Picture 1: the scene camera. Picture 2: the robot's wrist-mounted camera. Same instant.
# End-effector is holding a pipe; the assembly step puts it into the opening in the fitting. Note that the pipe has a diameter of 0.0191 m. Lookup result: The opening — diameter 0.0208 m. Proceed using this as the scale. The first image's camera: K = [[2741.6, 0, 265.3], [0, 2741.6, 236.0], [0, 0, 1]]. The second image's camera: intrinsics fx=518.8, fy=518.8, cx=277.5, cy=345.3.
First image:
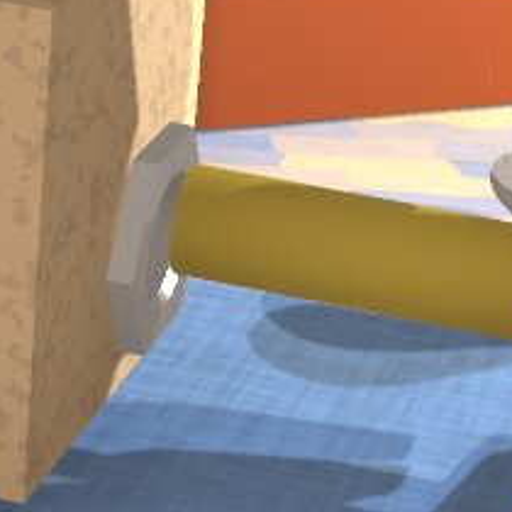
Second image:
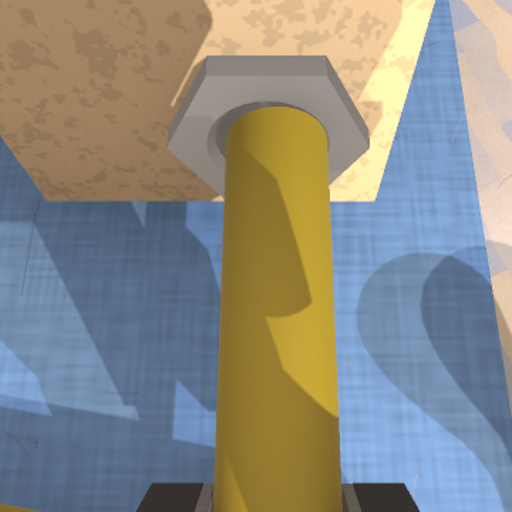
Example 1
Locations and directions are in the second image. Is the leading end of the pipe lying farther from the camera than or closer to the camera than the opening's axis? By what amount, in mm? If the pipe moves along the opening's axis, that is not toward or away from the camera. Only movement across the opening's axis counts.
Closer, 3.8 mm
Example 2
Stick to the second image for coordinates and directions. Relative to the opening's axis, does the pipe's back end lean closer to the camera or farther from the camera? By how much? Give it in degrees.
0°
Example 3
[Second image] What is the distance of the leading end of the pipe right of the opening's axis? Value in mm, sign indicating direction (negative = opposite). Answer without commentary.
1.7
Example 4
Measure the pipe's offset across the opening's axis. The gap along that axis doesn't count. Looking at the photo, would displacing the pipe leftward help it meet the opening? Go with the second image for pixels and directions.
Yes
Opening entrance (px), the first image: [169, 240]
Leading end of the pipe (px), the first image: [187, 219]
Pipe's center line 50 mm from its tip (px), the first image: [476, 274]
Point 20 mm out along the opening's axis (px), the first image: [282, 262]
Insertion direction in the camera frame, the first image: [-0.96, -0.18, 0.22]
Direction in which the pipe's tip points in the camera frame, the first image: [-0.96, -0.18, 0.22]
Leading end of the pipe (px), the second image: [276, 144]
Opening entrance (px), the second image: [268, 148]
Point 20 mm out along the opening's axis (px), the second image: [267, 237]
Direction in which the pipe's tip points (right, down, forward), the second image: [0.00, -0.95, 0.32]
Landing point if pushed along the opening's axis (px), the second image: [276, 134]
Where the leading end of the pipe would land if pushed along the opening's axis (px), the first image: [173, 216]
